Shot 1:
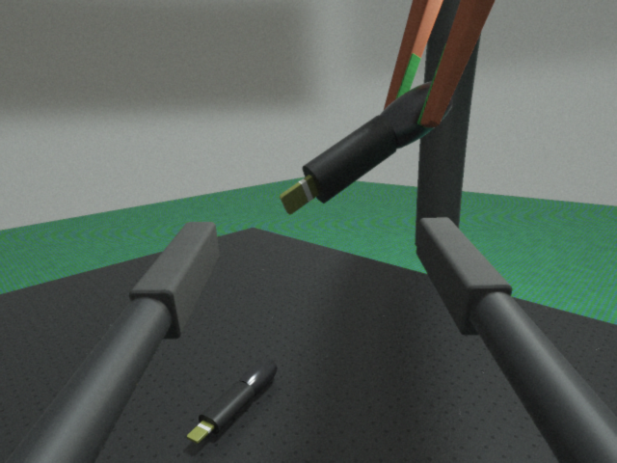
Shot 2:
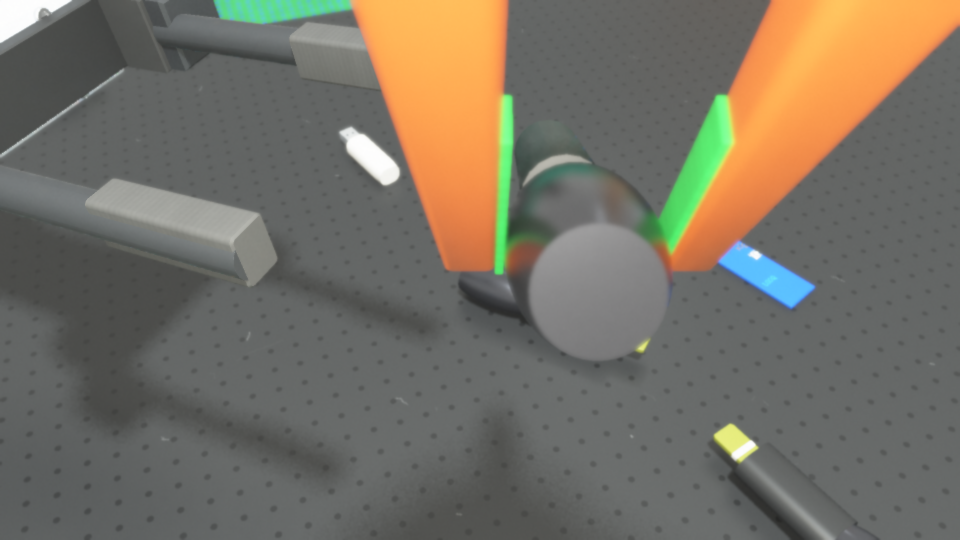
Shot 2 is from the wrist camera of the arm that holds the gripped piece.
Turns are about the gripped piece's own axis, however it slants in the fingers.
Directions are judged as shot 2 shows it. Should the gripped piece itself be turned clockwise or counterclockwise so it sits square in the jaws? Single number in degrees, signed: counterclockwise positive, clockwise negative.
-18
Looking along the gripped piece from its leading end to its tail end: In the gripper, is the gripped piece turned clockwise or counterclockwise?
clockwise
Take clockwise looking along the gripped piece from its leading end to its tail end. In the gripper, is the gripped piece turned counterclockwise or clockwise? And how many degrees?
clockwise, 18°
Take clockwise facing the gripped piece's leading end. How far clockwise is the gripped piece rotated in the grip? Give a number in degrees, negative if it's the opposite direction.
18
